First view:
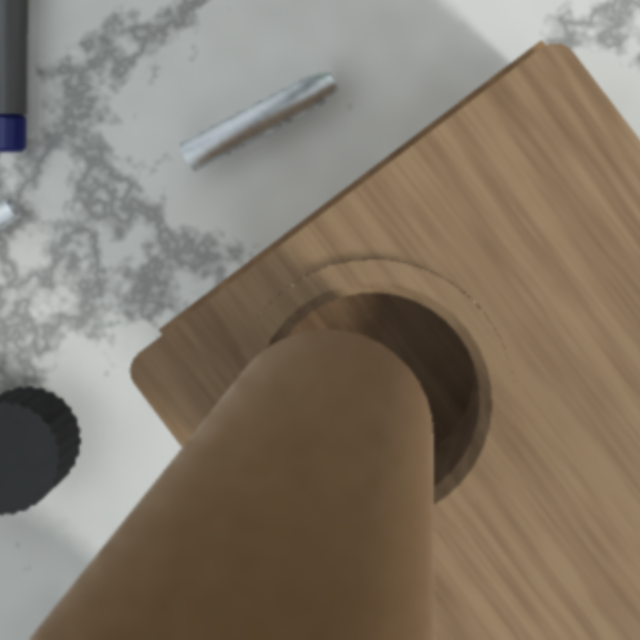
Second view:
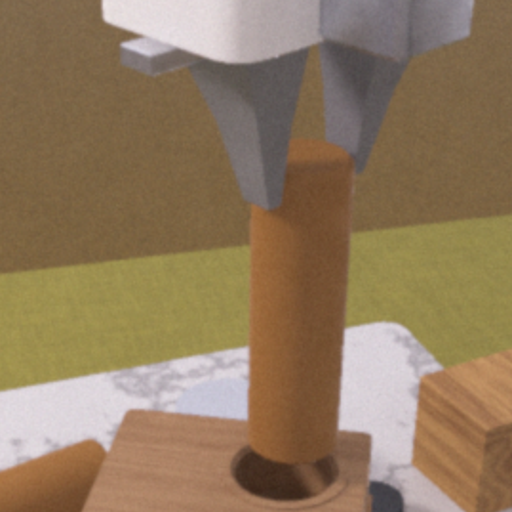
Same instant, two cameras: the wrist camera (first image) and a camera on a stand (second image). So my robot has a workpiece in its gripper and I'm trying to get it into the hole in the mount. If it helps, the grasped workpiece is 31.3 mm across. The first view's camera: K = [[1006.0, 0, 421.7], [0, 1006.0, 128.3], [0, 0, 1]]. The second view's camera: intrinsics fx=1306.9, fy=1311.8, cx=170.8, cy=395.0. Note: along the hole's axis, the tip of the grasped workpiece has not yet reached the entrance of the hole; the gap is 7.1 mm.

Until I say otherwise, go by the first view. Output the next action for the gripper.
Move the workpiece 5.2 mm to the right and 4.1 mm nearer to the camera. Then guide it straight in.
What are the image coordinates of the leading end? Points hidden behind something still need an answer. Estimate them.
(328, 431)
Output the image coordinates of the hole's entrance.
(372, 401)
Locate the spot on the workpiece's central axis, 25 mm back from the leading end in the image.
(308, 489)
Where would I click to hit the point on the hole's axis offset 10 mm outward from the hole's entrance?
(368, 419)
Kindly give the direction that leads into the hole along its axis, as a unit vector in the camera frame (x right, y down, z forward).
[0.01, 0.01, 1.00]
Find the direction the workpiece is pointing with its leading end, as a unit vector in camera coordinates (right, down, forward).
[0.01, 0.01, 1.00]
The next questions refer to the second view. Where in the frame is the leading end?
(292, 441)
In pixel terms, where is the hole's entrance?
(284, 468)
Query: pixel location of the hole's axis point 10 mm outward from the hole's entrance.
(284, 444)
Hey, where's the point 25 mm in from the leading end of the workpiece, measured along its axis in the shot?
(294, 380)
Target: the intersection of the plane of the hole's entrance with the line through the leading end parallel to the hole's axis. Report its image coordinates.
(291, 458)
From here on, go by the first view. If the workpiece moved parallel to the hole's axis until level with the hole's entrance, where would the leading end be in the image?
(333, 417)
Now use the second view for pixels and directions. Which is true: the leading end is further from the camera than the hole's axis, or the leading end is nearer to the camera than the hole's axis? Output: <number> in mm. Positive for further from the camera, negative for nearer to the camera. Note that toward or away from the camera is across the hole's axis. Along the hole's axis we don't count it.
6.2
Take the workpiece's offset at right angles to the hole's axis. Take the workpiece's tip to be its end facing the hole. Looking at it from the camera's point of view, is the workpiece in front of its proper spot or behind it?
behind
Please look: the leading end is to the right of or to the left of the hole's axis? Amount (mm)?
2.5 mm right
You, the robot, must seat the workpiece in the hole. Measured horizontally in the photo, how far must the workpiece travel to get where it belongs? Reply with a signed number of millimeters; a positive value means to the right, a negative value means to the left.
-2.5 mm
